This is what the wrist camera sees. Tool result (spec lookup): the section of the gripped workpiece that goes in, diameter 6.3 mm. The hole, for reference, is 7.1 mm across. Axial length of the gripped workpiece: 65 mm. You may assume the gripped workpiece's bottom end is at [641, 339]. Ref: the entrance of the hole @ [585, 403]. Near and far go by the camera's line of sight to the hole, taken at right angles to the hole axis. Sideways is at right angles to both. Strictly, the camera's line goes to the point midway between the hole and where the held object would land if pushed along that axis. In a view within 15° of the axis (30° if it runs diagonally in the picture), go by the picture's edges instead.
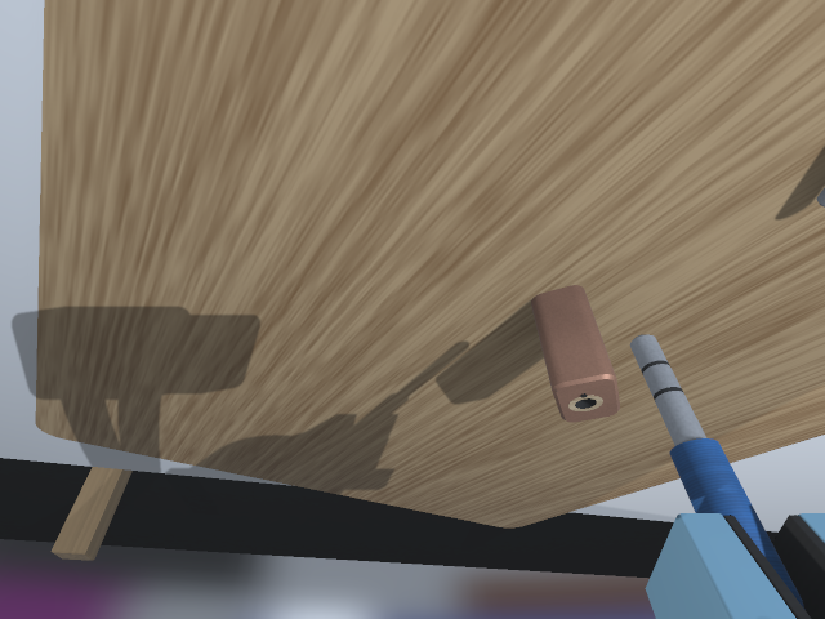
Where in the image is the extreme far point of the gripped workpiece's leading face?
[642, 344]
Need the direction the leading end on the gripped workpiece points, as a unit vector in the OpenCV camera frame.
[-0.01, -0.73, 0.68]
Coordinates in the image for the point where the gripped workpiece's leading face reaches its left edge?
[632, 342]
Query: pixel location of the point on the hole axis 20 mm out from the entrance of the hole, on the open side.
[602, 462]
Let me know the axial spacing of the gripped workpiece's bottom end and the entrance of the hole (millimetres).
3 mm
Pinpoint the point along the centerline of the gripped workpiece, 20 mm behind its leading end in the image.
[674, 407]
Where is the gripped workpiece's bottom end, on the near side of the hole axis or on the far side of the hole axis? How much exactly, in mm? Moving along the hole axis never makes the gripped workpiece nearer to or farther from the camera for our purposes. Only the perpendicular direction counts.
near side, 35 mm
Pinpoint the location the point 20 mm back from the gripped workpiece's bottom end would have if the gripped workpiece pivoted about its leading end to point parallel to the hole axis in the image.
[671, 409]
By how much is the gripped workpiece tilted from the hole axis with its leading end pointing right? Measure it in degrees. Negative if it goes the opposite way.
-1
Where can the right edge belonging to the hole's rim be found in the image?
[596, 401]
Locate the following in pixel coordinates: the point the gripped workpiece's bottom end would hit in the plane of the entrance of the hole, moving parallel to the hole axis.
[637, 330]
